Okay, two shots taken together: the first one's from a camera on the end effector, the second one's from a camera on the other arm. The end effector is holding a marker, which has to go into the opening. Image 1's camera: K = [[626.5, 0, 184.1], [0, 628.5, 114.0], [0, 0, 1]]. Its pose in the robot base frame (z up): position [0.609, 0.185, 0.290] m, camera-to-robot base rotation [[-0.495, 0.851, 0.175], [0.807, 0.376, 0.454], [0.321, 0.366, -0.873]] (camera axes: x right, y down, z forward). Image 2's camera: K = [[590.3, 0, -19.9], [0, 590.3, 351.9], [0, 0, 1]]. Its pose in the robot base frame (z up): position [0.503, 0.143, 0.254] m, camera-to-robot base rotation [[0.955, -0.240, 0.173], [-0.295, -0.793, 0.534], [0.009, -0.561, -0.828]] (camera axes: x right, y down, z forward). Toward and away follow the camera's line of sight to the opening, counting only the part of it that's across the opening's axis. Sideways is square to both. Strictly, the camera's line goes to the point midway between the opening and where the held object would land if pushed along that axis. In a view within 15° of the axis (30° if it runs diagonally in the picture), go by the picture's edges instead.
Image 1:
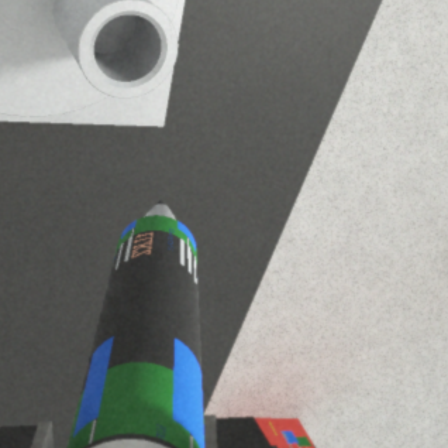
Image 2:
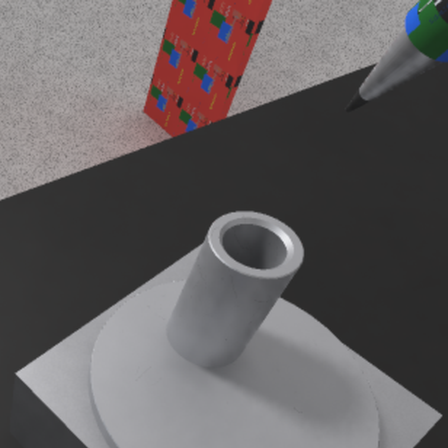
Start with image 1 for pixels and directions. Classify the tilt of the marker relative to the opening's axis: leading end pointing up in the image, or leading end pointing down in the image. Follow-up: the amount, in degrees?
Down, 10°
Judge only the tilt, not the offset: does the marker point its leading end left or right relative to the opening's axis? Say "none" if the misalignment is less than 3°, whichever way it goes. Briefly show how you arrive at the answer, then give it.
Leading end at (161, 203)
50 mm back along its center line: (152, 291)
If it were straight, that would be at (230, 320)
The difference has a component of 74.5 px left
At about 4.73 px/mm, that's 74.5 / 4.73 = 15.8 mm
Its rear end leans asin(15.8 / 50) = 18° that way, so its leading end points right
Answer: Right
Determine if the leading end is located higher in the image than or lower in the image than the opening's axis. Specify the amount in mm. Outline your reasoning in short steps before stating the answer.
Leading end at (161, 203), opening at (129, 50)
Gap along the axis ≈ 32.2 mm
Pushed straight in, it lands at (132, 154)
Its miss has a component of 103.8 px down in the image
Scale that way ≈ 2.98 px/mm
Offset = 103.8 / 2.98 = 34.8 mm
Answer: Lower, 34.8 mm
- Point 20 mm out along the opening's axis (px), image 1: (147, 70)
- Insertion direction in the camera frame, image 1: [-0.32, -0.37, 0.87]
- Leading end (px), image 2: (348, 109)
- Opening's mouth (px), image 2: (256, 242)
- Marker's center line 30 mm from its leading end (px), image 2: (430, 38)
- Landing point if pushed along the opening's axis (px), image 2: (300, 190)
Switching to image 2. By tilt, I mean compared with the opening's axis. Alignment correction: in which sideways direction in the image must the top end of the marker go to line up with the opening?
Left
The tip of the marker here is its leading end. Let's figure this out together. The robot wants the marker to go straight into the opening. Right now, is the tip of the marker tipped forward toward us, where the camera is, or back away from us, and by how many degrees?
Back away from us, 13 degrees.
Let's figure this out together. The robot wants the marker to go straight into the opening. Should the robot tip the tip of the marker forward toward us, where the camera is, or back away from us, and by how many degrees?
Forward toward us, 13 degrees.
